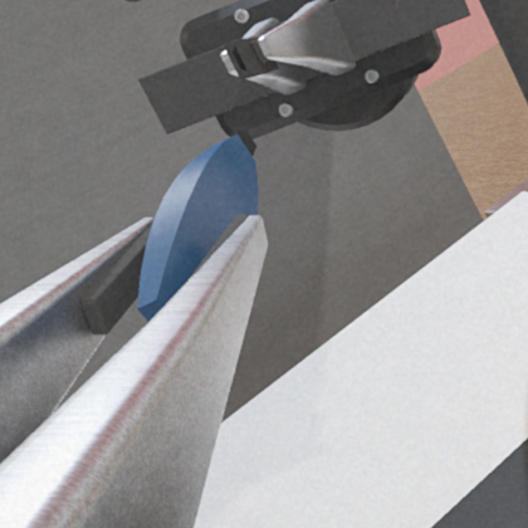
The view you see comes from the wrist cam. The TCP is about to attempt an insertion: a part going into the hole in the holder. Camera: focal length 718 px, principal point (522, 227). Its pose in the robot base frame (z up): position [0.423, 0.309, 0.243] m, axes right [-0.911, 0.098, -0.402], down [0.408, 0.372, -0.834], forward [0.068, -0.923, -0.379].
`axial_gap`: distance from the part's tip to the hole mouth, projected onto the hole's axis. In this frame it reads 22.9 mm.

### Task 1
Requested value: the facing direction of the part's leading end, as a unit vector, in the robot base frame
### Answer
[0.08, -0.99, 0.09]
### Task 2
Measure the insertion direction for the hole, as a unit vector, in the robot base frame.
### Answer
[0.00, -0.99, -0.11]
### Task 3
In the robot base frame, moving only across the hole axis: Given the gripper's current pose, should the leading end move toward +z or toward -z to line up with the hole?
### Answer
+z
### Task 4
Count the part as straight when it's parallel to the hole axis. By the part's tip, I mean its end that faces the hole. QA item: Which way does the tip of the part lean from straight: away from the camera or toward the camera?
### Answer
The tip leans 6° away from the camera.
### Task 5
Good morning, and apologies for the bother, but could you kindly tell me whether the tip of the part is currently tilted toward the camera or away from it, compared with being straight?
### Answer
Away
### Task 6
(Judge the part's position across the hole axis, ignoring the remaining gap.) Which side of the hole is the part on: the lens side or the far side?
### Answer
the lens side
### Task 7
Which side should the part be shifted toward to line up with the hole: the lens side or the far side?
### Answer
the far side
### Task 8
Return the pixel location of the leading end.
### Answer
(247, 135)
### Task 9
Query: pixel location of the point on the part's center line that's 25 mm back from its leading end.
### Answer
(230, 173)
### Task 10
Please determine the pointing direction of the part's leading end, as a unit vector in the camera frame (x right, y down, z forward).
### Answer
[-0.21, -0.41, 0.89]
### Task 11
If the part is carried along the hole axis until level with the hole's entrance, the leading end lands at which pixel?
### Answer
(275, 121)
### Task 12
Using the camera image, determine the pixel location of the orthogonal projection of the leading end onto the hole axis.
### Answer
(205, 65)
